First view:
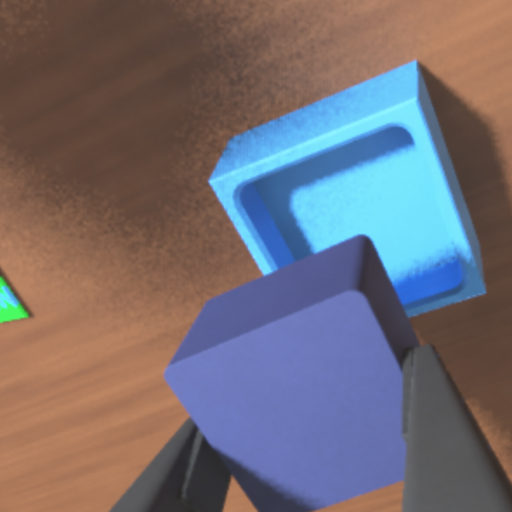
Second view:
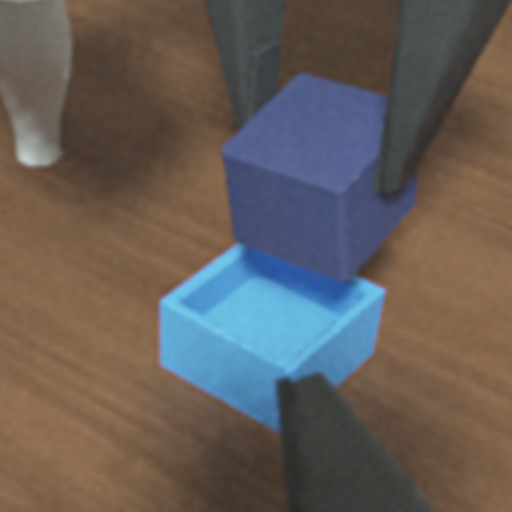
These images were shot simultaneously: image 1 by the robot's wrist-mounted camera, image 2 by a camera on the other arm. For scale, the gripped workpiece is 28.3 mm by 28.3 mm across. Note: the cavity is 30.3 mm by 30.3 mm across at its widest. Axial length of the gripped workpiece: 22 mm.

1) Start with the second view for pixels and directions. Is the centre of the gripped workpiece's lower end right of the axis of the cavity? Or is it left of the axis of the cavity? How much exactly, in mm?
right, 9.1 mm
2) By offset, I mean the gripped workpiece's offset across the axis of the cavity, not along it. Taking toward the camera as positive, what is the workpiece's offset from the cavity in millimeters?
-1.6 mm
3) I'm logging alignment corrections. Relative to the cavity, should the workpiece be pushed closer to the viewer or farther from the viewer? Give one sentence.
It should be pushed closer to the viewer.
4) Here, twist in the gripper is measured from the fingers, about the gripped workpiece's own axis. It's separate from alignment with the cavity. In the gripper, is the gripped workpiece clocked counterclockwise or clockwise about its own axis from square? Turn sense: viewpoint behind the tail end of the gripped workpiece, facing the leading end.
counterclockwise
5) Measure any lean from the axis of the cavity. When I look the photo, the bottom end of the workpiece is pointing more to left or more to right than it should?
right
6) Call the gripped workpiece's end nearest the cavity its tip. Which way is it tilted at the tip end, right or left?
right
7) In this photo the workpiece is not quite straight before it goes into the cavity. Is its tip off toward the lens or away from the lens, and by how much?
Away from the lens, 5.6°
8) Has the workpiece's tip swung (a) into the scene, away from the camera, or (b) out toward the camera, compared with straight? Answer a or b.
a
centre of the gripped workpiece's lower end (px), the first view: [324, 346]
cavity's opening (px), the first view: [355, 241]
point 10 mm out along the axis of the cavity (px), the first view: [351, 271]
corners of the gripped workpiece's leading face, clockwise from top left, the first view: [199, 303], [367, 229], [440, 387], [288, 444]
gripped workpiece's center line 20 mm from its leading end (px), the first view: [310, 412]
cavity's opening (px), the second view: [273, 294]
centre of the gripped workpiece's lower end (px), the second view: [324, 221]
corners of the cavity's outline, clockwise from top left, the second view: [177, 299], [260, 237], [368, 290], [287, 358]
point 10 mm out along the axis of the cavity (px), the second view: [277, 257]
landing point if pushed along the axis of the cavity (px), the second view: [314, 294]
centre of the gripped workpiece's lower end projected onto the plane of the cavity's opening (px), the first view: [334, 283]
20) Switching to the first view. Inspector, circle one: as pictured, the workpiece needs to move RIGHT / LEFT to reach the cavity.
Right
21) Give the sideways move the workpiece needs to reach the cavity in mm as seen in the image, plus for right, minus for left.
+2.6 mm
